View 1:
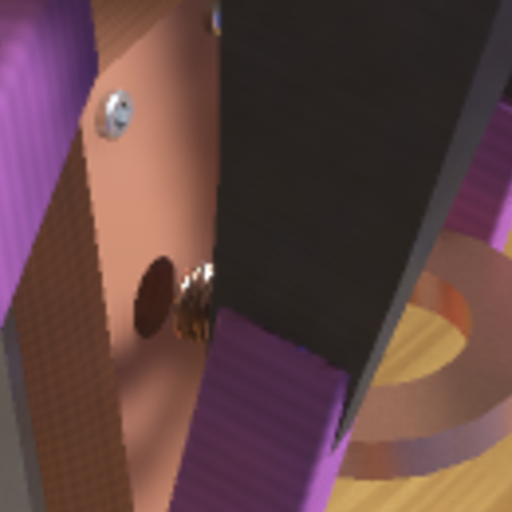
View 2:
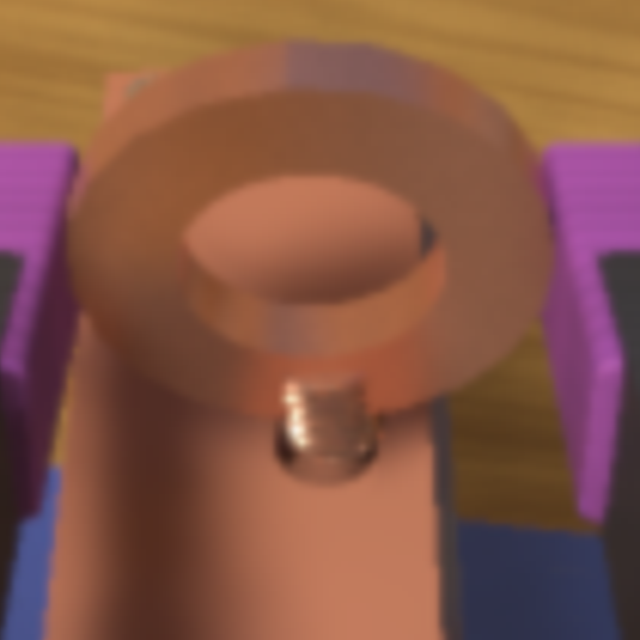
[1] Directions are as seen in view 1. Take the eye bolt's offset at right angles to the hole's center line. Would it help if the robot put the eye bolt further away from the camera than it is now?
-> Yes
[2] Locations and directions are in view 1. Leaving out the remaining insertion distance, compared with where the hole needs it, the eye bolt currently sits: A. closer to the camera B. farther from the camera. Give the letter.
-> A
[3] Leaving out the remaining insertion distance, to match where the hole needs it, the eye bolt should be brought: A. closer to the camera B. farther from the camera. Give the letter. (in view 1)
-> B
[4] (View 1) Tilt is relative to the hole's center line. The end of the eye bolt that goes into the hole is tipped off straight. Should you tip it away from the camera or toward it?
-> away
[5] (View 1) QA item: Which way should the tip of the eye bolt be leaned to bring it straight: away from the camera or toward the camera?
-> The tip should be leaned 3.3° away from the camera.
